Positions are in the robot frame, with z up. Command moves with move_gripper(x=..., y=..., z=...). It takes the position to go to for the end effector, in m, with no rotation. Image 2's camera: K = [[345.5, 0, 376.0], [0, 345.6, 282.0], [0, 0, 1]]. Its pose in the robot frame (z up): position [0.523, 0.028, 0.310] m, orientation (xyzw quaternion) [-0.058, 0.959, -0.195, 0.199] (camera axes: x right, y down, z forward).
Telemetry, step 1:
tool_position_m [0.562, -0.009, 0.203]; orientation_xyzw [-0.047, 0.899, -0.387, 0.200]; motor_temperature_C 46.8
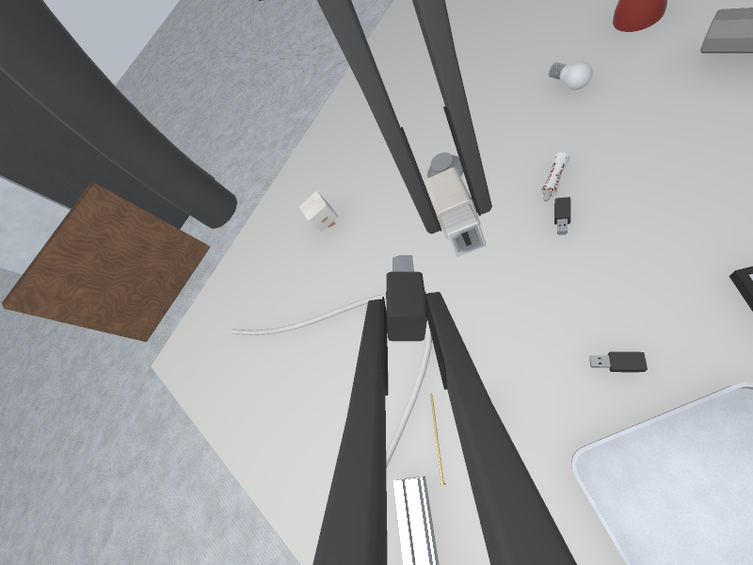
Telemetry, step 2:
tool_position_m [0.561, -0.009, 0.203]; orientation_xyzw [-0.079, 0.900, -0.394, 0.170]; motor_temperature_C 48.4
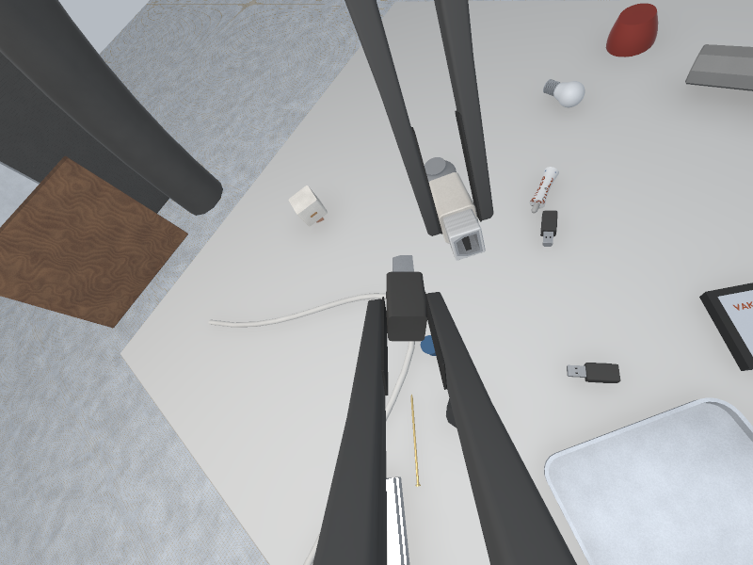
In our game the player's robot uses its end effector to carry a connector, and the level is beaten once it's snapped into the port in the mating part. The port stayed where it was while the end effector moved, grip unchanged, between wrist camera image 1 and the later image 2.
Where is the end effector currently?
[0.561, -0.009, 0.203]
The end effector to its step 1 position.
move_gripper(x=0.562, y=-0.009, z=0.203)
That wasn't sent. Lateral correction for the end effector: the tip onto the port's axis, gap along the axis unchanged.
move_gripper(x=0.537, y=-0.017, z=0.198)
